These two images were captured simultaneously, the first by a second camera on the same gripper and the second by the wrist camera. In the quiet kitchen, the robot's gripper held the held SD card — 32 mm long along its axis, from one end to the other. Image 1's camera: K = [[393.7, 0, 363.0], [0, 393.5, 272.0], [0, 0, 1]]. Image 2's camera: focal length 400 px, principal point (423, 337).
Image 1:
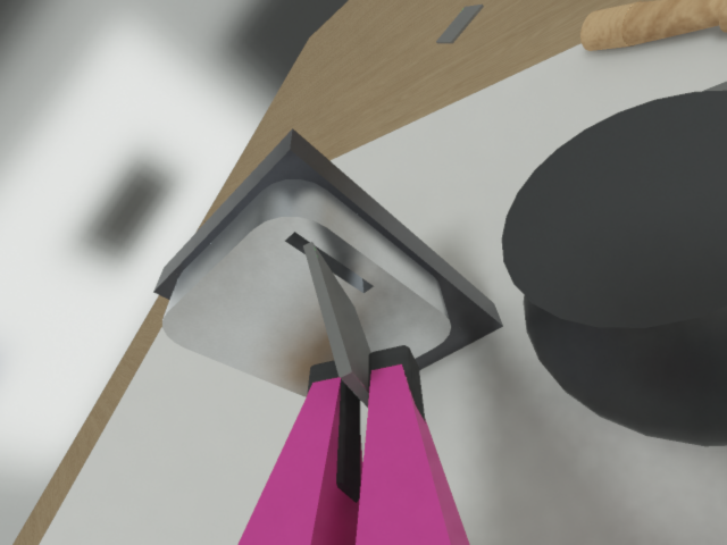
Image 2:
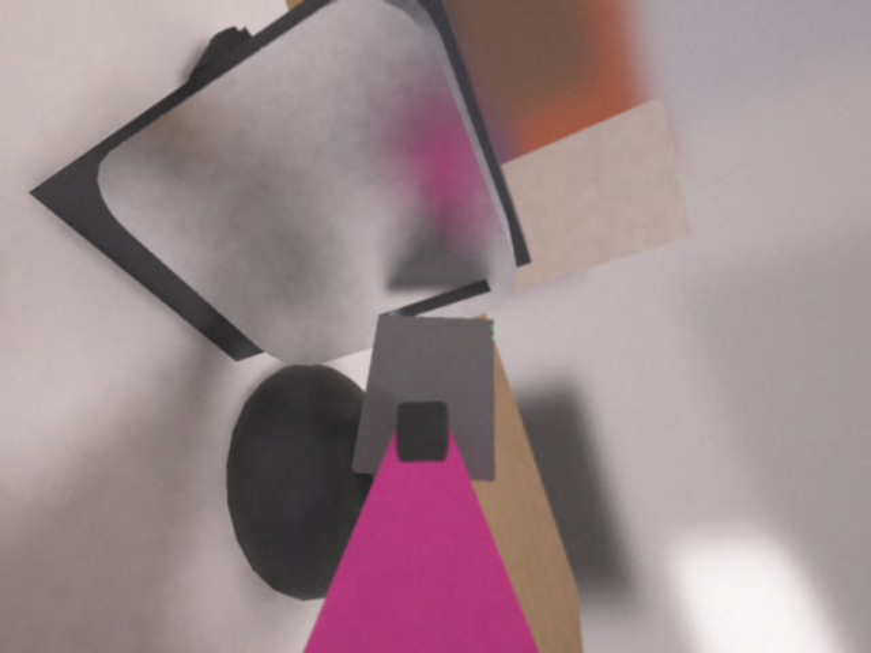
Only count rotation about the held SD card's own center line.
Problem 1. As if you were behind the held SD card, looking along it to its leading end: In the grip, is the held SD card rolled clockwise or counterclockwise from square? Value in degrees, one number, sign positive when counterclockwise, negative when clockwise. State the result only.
0

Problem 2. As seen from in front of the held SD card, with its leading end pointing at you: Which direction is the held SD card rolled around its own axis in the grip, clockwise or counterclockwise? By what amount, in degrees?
0 deg
